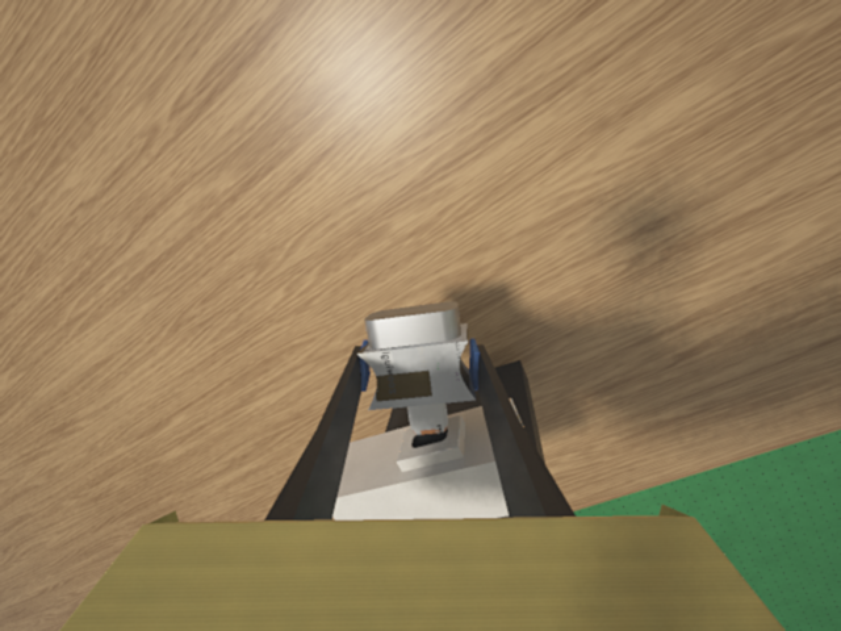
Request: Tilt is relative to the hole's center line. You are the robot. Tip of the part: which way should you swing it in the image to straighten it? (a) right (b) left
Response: a

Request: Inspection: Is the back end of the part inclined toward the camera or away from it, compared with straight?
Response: The back end is inclined 5° away from the camera.

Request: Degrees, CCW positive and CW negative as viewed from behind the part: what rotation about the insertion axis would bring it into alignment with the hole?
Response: -5°

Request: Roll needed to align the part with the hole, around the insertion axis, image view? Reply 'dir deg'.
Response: cw 5

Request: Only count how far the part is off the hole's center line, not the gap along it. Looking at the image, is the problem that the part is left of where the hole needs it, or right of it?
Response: It's right of it.

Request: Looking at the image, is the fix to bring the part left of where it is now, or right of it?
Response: The fix is to bring it left.

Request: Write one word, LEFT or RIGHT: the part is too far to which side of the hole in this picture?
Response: RIGHT

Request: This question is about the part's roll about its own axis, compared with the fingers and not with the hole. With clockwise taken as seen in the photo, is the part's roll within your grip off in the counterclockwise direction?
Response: No

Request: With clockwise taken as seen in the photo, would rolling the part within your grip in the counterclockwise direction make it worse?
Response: No

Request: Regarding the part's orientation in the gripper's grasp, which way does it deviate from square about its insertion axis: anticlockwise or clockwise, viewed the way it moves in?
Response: Clockwise
